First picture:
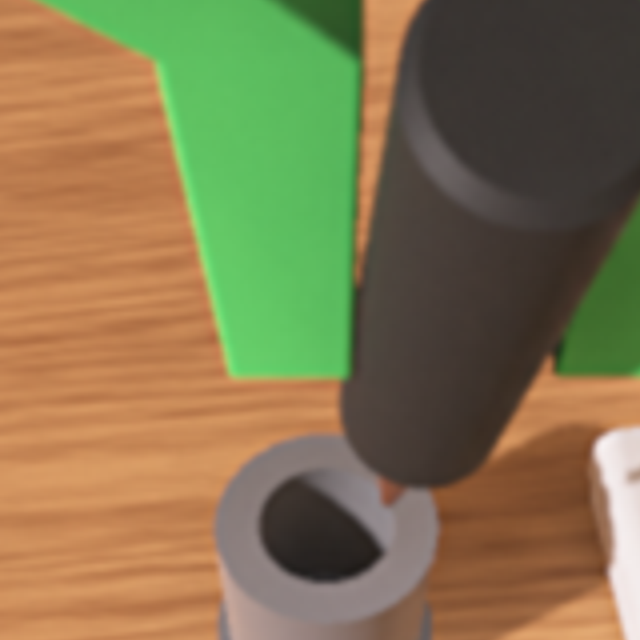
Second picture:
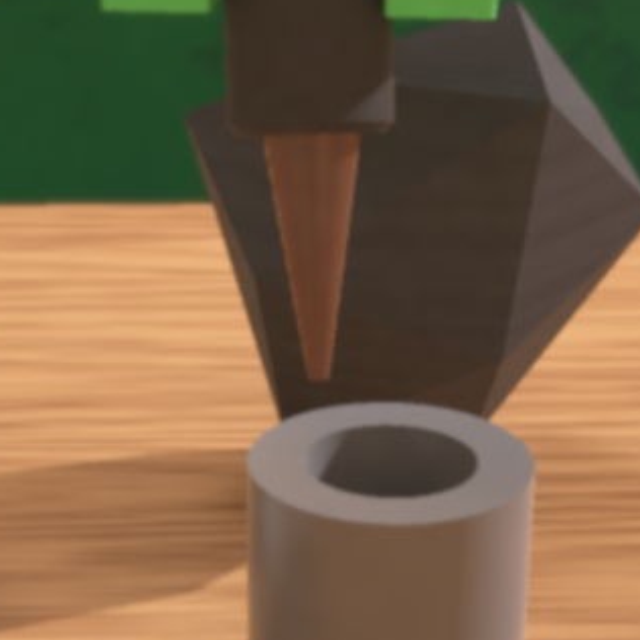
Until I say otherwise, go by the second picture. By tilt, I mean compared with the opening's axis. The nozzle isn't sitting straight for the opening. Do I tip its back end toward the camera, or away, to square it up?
Toward
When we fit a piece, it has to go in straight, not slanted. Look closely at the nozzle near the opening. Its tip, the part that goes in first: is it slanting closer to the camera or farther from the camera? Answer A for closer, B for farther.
A
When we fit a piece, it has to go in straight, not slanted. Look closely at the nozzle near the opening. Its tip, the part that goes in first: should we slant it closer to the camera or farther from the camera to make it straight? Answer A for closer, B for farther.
B
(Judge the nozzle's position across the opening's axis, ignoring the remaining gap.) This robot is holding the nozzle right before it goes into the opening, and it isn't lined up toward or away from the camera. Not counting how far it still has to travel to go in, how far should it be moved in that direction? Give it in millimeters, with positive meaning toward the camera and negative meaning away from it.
+2.2 mm
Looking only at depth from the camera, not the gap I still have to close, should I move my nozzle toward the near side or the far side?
Toward the near side.
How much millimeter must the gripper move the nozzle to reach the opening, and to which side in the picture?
7.2 mm to the right
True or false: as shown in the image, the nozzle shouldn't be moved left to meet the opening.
True
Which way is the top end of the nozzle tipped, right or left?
It's tipped left.
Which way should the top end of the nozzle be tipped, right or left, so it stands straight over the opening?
It should be tipped right.
